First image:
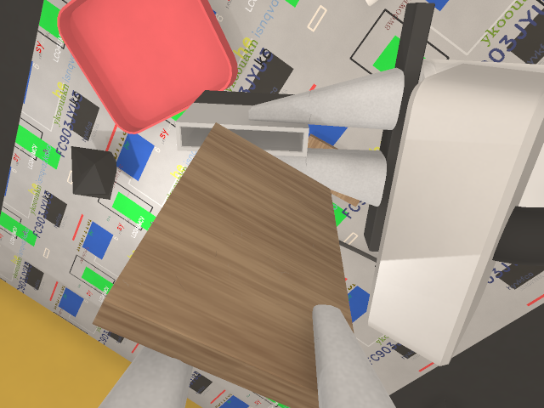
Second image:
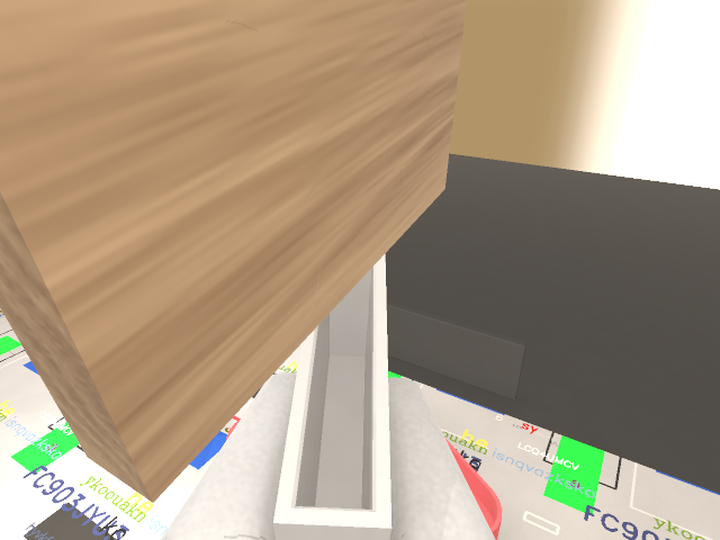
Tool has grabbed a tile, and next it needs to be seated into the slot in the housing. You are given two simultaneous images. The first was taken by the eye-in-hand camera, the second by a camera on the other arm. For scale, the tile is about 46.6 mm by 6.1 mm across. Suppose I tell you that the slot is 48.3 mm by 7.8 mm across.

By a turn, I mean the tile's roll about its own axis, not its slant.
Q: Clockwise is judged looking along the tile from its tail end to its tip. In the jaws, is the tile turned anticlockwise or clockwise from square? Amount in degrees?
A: 28.4 deg clockwise

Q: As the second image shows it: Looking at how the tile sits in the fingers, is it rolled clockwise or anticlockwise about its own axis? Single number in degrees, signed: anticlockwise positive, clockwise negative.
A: -28.4

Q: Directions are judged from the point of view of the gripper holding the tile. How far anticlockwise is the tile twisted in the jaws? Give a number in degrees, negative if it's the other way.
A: -28.4

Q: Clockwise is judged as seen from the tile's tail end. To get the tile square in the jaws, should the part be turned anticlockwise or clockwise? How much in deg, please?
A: 28.4 deg anticlockwise
